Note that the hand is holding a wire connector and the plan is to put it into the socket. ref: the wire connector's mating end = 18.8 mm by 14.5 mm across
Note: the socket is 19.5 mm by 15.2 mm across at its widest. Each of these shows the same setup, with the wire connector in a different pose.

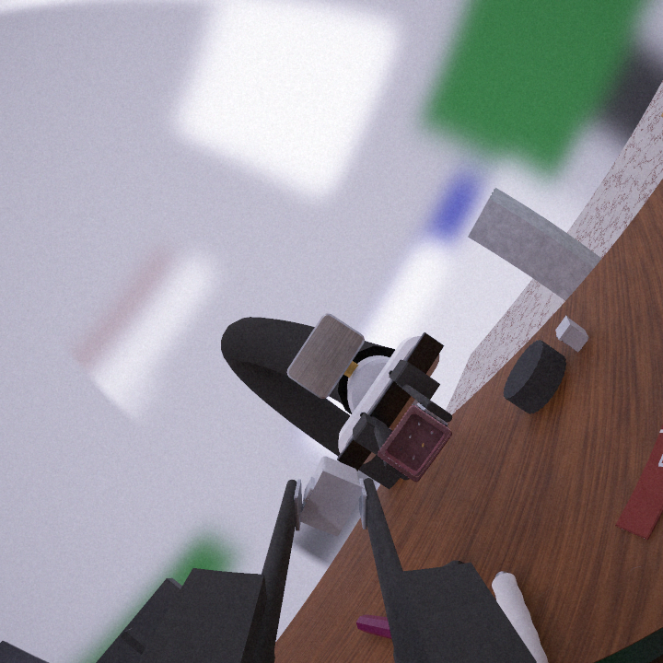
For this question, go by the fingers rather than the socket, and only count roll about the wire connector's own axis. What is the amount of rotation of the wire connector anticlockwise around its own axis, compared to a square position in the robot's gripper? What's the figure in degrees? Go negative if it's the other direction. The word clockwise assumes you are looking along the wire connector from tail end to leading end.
-26
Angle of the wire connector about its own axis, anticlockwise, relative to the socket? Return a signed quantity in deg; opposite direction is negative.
9
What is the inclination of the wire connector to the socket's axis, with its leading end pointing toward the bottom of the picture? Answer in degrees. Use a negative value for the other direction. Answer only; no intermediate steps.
-9
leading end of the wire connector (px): (330, 483)
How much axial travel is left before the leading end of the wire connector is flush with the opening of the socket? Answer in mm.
Unclear when looking along the axis: about 0 to 10 mm. A side view would help.

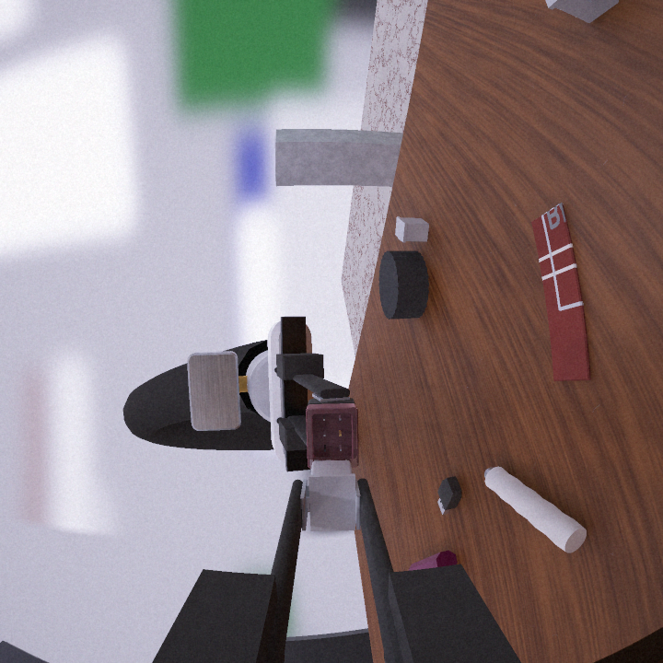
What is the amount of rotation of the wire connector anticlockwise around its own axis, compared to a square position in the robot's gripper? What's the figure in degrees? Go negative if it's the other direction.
0
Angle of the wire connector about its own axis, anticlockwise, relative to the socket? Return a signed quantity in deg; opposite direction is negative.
0
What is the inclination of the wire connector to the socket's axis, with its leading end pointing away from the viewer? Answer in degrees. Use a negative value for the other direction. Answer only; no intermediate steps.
1
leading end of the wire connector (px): (331, 483)
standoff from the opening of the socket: 0 mm

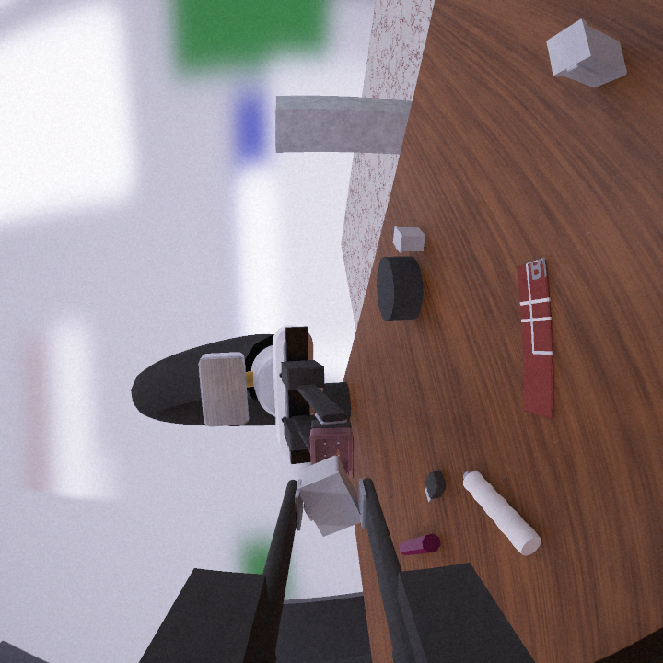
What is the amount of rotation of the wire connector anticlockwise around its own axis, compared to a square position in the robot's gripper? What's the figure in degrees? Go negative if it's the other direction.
24
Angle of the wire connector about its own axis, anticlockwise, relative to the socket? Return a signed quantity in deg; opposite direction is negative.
24
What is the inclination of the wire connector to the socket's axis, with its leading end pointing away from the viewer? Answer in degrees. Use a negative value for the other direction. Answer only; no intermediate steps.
4
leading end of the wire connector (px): (329, 482)
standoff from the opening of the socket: 28 mm

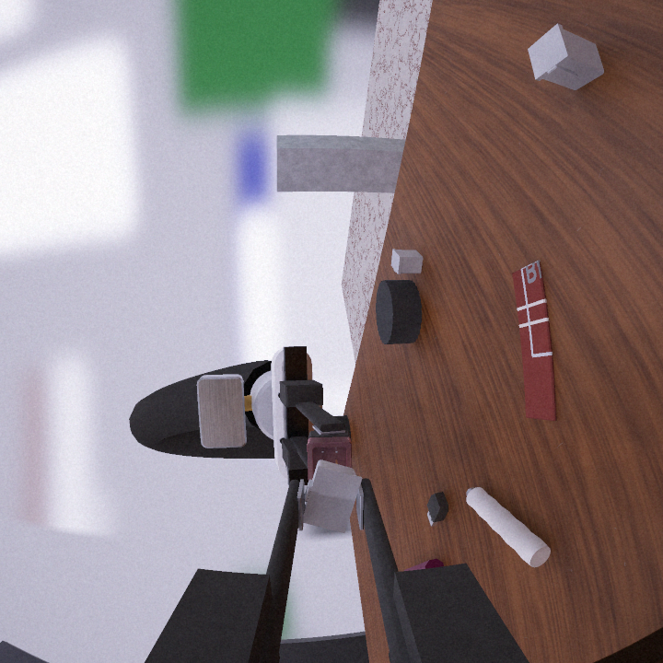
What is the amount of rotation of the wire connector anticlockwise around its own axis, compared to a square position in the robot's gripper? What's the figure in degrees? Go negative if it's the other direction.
-17
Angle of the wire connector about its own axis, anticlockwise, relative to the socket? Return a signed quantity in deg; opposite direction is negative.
-17
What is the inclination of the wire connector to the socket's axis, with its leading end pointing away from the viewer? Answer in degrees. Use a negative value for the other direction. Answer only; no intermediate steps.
8
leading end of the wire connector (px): (330, 486)
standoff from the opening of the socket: 22 mm

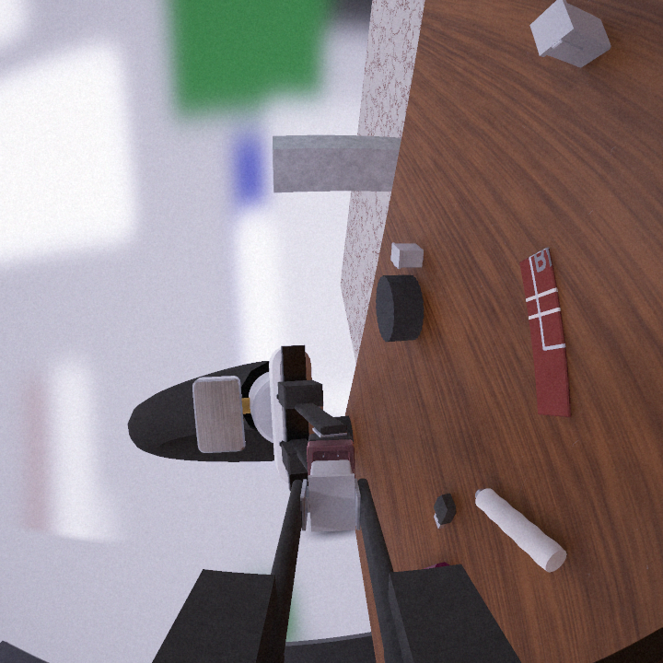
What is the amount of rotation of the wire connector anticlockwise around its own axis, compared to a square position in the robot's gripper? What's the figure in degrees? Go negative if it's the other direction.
1
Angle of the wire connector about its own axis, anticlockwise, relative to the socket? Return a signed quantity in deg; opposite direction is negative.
0
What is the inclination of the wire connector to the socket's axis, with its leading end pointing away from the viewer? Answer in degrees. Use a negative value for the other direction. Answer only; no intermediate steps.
0
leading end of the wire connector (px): (331, 483)
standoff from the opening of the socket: 11 mm

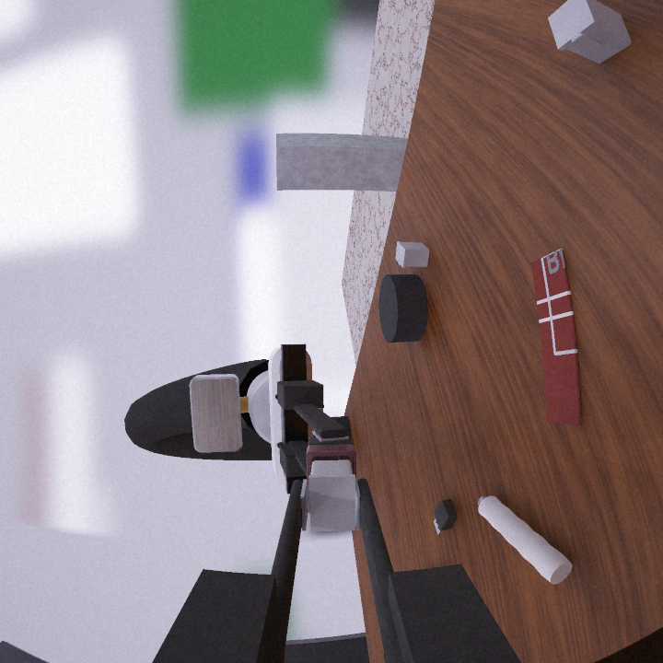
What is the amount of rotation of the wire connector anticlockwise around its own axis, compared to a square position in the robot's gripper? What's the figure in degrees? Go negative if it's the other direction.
0
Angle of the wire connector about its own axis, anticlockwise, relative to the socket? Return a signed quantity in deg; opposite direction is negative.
0
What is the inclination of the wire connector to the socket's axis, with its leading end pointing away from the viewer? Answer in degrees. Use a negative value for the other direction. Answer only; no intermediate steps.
0
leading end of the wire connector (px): (331, 483)
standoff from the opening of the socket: 4 mm

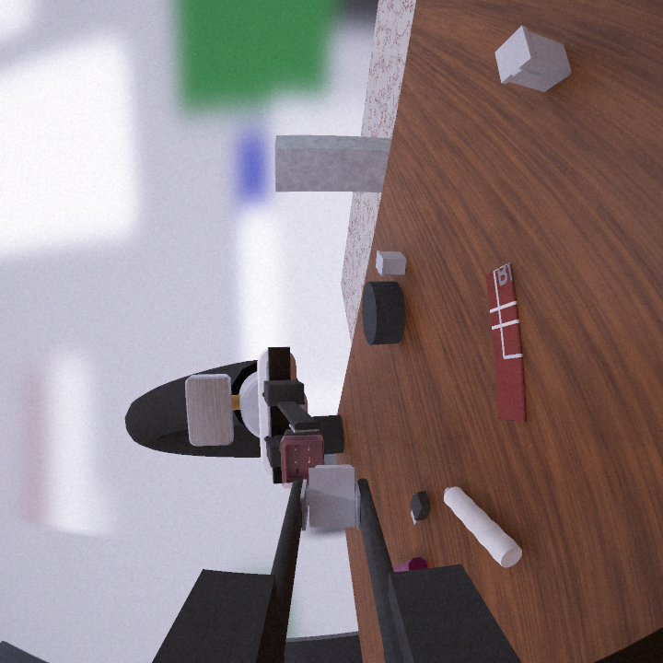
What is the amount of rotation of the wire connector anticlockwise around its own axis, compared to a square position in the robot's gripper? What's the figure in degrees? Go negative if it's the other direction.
0
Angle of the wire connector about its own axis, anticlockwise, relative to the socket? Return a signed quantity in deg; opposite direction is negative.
0
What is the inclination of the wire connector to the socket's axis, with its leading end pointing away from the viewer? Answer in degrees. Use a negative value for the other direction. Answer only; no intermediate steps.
13
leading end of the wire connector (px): (333, 488)
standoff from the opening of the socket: 28 mm

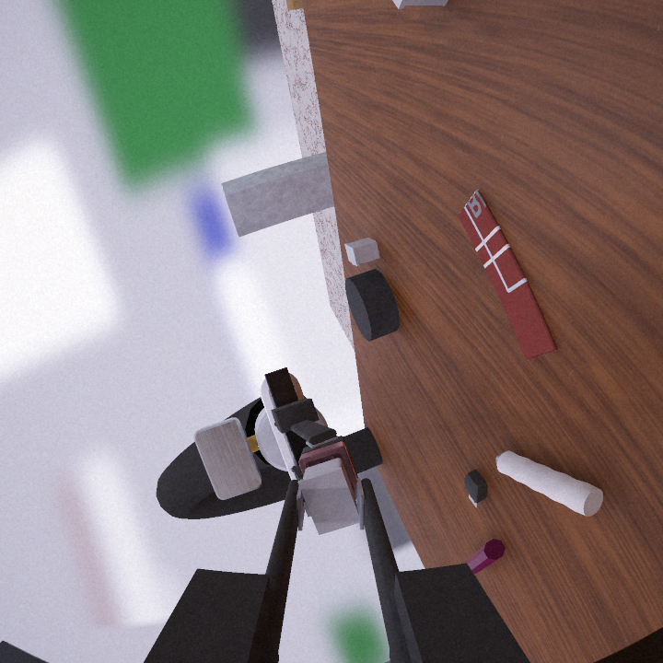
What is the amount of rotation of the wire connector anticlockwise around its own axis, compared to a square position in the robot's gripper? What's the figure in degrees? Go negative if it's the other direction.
18
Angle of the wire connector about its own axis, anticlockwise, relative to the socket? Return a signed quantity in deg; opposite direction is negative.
0
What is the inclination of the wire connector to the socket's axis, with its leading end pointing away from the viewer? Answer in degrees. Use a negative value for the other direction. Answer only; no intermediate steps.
0
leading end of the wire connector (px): (330, 484)
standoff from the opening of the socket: 5 mm
